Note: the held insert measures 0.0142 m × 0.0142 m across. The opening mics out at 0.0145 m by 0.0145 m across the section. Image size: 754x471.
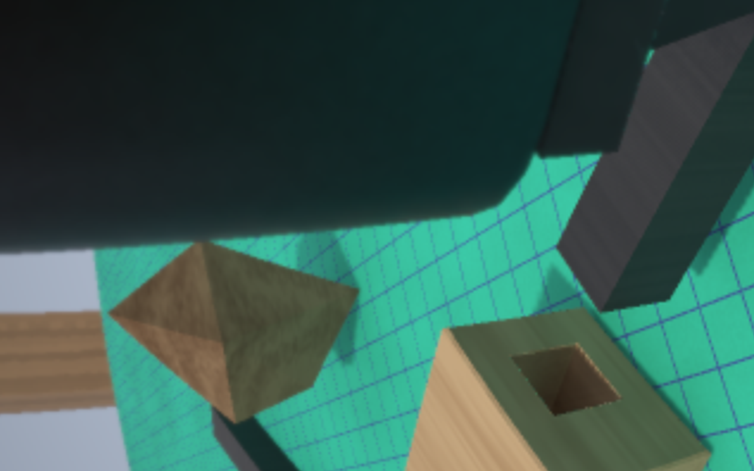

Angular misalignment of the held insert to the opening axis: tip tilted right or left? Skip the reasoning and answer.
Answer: Left

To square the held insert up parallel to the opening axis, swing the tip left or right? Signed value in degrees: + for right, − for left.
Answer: +5

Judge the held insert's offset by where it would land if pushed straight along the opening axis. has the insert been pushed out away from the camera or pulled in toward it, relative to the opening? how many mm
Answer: pulled in toward the camera, 2 mm

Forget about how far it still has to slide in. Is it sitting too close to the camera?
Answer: Yes

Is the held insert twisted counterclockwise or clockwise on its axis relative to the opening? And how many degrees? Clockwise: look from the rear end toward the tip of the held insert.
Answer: 0 degrees

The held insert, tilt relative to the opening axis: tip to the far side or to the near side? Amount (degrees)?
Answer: 5 degrees to the far side
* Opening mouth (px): (566, 377)
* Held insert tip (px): (612, 274)
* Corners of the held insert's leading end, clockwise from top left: (555, 247), (623, 239), (669, 300), (599, 313)
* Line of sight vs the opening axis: 50 degrees
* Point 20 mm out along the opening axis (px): (599, 292)
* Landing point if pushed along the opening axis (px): (568, 385)
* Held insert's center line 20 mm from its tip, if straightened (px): (653, 173)
